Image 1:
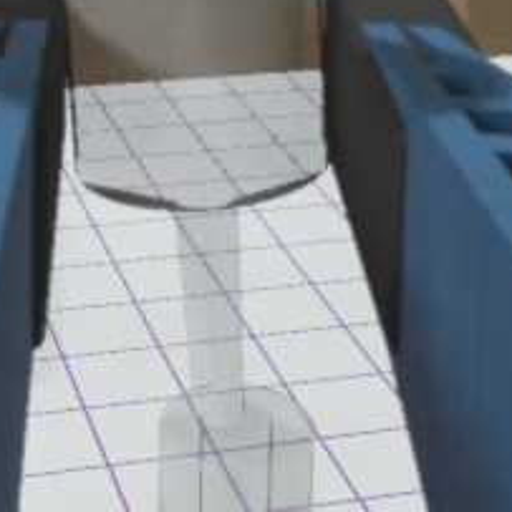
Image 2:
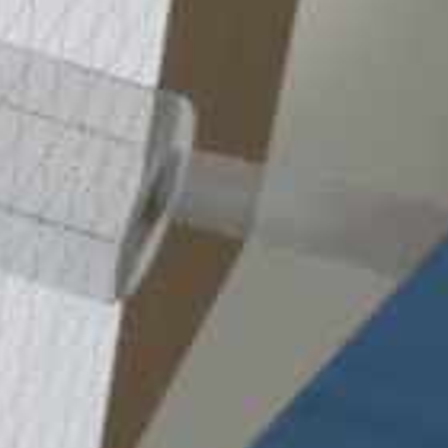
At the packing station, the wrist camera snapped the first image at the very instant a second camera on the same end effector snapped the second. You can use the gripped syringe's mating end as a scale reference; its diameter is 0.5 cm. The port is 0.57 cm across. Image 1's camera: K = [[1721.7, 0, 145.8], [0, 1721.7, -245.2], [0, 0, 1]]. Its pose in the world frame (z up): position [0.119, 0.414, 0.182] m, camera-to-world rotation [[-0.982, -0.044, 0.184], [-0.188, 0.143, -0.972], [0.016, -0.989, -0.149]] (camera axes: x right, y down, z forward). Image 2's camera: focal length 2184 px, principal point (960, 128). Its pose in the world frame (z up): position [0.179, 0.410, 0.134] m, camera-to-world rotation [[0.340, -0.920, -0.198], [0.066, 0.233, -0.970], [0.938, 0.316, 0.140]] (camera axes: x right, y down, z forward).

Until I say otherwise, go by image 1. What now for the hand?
Swing the gripped syringe's tail end 5° right, pivoting on its tip. Move the gripped syringe 1.4 mm right. Then guide it straight in.
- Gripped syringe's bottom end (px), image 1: (219, 412)
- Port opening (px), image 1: (236, 419)
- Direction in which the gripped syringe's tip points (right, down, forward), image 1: [0.07, 0.99, 0.15]
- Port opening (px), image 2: (155, 203)
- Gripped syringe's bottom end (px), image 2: (168, 181)
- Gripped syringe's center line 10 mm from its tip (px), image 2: (344, 223)
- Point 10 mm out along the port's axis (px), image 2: (327, 257)
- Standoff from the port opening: 0.3 mm
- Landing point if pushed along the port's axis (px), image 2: (163, 179)
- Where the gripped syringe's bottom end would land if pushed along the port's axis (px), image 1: (219, 416)
